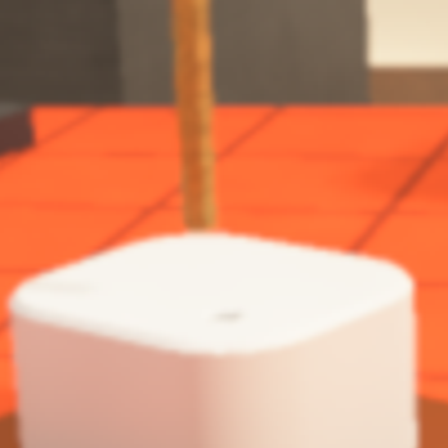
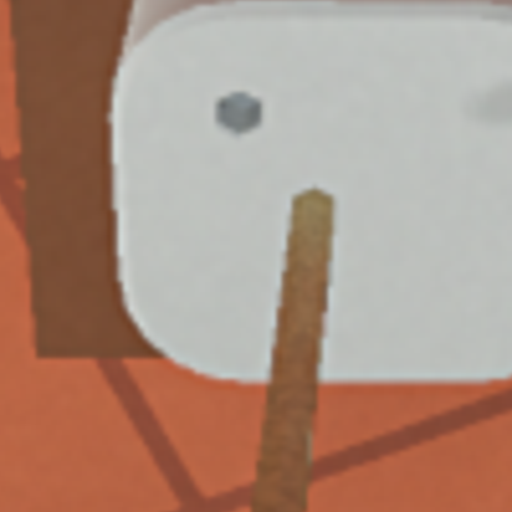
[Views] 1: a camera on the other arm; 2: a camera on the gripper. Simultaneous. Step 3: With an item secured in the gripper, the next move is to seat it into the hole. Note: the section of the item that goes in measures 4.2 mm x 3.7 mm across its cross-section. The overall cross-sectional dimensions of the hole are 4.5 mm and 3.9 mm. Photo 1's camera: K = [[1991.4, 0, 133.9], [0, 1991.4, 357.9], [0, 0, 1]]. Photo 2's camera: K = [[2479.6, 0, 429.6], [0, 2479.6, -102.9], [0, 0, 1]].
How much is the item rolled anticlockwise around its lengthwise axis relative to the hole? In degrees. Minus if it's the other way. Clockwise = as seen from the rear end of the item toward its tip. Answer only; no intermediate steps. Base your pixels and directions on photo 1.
0
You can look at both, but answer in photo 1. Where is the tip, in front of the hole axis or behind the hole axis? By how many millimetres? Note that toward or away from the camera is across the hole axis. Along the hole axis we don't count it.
8 mm behind
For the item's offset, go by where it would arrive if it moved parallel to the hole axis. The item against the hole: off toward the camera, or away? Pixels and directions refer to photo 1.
away
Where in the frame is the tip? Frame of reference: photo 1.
[199, 228]
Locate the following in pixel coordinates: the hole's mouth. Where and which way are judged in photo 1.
[224, 315]
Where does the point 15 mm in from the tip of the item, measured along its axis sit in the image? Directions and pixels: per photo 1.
[194, 104]
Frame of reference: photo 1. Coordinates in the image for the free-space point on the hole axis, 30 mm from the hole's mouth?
[210, 59]
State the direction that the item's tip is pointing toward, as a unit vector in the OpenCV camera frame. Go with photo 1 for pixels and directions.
[0.05, 0.94, 0.33]
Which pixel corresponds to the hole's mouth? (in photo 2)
[240, 114]
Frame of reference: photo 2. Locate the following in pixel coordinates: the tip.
[314, 206]
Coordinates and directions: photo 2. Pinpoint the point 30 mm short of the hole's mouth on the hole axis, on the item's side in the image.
[213, 304]
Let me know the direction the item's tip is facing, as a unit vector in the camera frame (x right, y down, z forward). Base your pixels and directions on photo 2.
[0.02, -0.41, 0.91]
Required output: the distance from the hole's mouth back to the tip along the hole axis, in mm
9
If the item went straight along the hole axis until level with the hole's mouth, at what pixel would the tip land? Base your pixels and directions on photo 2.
[318, 156]
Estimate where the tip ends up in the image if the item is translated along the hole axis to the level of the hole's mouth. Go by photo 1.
[203, 297]
